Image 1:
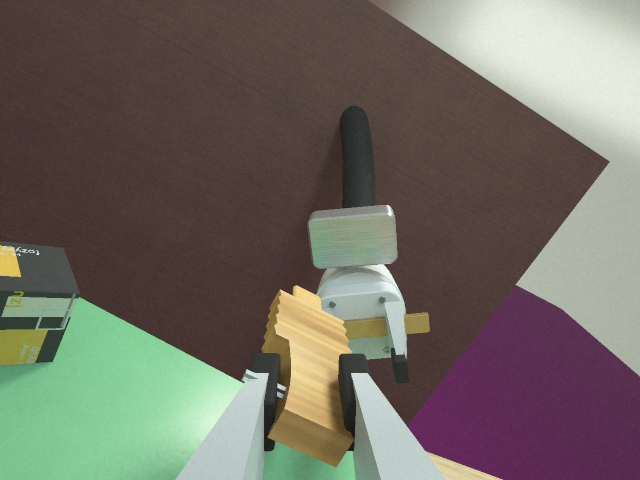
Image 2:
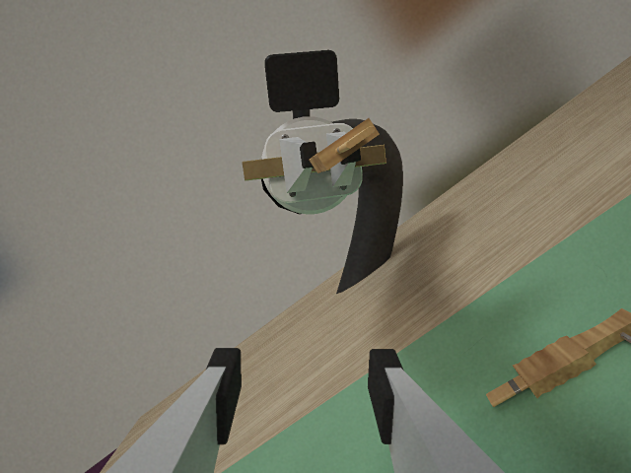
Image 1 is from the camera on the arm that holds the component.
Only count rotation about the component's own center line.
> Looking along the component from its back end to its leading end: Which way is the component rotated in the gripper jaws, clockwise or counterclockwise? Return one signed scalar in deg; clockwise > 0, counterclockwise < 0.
27

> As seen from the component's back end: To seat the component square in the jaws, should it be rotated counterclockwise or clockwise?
Counterclockwise

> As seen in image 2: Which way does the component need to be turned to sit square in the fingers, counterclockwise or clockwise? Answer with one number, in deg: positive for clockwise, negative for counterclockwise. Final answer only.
27
